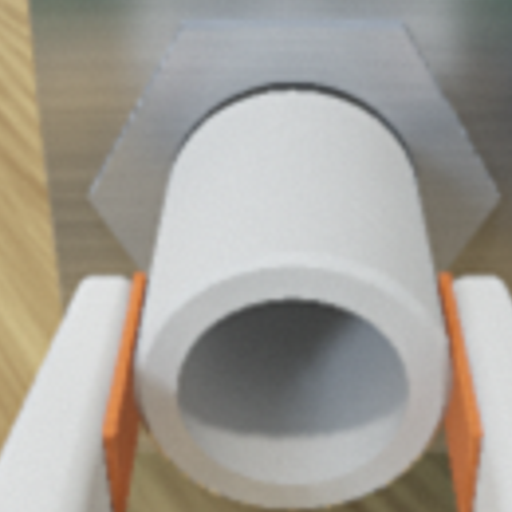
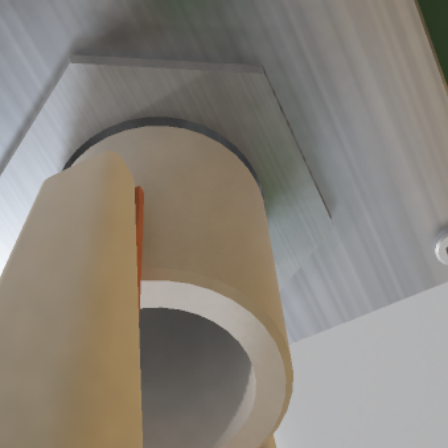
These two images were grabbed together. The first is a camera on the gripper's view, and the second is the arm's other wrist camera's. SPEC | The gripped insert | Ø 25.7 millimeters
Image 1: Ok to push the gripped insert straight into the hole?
Yes. It's lined up and straight, so push it straight in.
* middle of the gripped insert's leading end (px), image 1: (292, 207)
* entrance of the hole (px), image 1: (293, 198)
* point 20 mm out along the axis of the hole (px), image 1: (292, 301)
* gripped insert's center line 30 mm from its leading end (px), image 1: (292, 382)
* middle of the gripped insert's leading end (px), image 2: (158, 227)
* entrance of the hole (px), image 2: (158, 218)
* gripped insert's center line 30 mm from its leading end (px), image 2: (157, 378)
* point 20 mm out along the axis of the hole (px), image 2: (157, 308)
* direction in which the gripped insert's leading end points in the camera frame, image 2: [0.00, -0.58, 0.81]
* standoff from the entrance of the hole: 2 mm
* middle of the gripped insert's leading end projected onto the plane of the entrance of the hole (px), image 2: (158, 219)
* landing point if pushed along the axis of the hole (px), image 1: (292, 198)
